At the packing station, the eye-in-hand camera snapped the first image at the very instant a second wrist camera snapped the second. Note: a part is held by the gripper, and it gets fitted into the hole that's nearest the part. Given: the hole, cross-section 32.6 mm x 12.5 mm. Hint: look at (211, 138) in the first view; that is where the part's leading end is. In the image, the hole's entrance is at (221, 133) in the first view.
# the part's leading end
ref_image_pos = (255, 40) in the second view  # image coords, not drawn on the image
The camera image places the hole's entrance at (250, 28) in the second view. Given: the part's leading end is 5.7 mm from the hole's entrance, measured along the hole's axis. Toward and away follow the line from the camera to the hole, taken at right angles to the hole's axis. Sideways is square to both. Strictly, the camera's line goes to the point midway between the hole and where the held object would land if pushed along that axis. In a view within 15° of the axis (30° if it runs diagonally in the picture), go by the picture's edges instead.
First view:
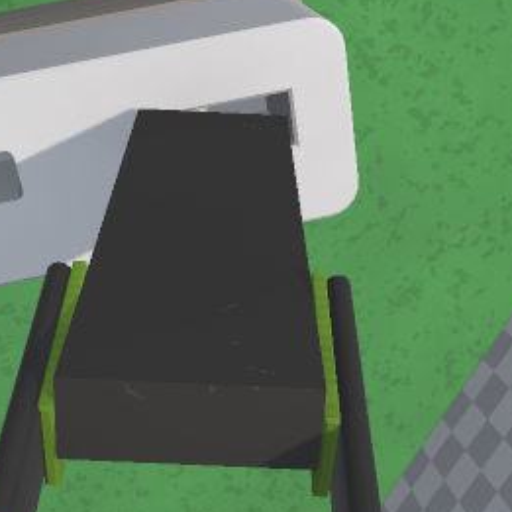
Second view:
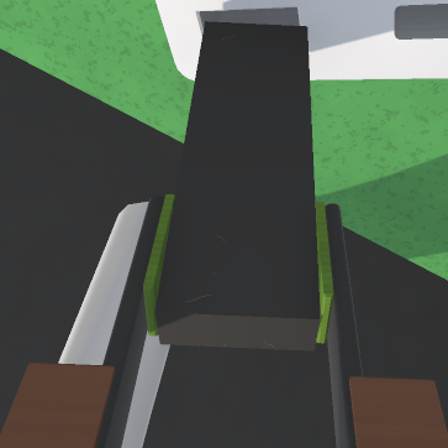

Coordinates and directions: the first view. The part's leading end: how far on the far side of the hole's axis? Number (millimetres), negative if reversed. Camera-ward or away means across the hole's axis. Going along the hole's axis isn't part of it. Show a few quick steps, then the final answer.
The first view: leading end at (211, 138), hole at (221, 133)
The second view: leading end at (255, 40), hole at (250, 28)
Let g be the gap along the axis, d the offset away from the first view's camera, and s the offset to the right in the first view
s ≈ -2.5 mm
In the first view it looks -0.2 mm out along the axis: 0.31 g + 0.95 d + 0.02 s = -0.2
In the second view it looks 2.8 mm out along the axis: 0.57 g - 0.55 d + 0.61 s = 2.8
Solving: g = 5.7 mm, d = -2.0 mm
So: -2.0
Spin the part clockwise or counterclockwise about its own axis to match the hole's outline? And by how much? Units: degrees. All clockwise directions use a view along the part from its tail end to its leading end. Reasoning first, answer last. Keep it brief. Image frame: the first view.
Across its leading end, its midline runs from (138, 134) to (285, 141)
Matched to the hole, that would run from (139, 148) to (284, 127)
So it's rolled about 11° clockwise
So: counterclockwise, 11 degrees
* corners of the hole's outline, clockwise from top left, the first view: (144, 120), (289, 91), (295, 145), (155, 174)
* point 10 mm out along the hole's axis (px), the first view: (229, 145)
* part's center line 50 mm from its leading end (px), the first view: (204, 231)
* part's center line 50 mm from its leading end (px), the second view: (249, 143)
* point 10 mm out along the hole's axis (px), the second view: (243, 46)
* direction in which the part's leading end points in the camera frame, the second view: [0.03, -0.74, 0.67]
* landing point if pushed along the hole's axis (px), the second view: (259, 30)
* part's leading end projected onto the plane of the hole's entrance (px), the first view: (208, 131)
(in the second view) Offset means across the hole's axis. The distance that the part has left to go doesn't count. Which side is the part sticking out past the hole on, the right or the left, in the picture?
right
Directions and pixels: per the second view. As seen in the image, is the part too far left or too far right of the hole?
Too far right
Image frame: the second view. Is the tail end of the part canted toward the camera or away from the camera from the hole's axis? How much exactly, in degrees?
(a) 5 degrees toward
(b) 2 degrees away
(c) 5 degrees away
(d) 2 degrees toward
a
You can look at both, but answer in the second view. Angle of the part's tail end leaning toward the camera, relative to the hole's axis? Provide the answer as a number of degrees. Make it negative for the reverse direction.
5
